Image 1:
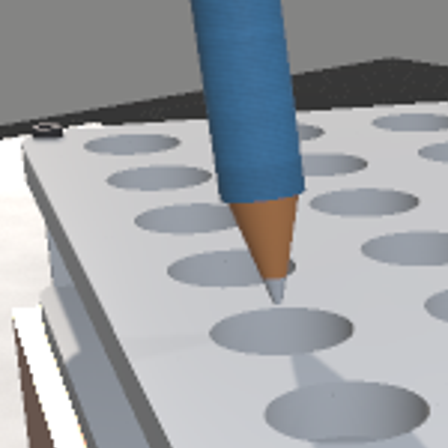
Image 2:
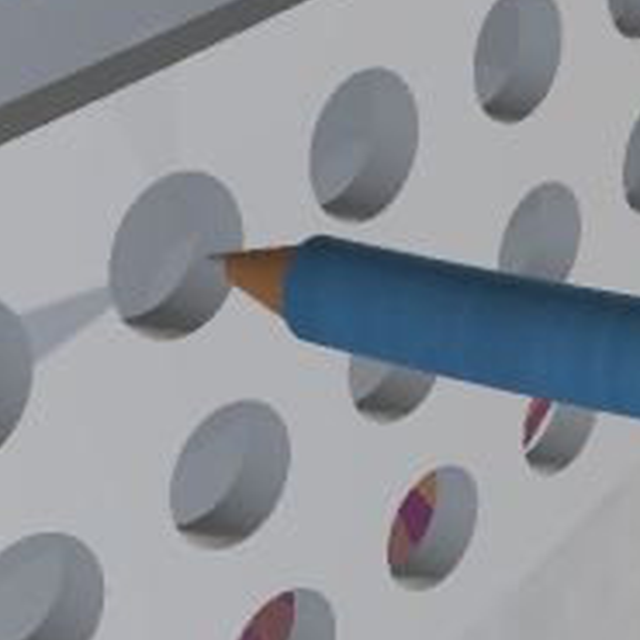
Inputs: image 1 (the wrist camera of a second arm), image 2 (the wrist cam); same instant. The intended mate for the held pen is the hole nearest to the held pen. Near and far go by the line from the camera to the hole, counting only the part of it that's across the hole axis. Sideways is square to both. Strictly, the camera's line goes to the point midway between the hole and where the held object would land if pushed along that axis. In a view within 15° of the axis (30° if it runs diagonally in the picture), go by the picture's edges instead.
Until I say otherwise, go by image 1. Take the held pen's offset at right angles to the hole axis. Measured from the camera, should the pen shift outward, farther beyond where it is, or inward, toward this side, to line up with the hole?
Inward
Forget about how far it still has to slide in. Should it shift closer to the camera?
Yes
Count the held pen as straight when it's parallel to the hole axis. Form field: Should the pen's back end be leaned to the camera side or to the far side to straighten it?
The back end should be leaned 6° to the camera side.
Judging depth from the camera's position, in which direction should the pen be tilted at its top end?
Toward the camera's position
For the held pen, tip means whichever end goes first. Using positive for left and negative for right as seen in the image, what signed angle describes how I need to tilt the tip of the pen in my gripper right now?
5°
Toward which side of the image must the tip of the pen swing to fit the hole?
Left
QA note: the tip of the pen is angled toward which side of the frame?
Right
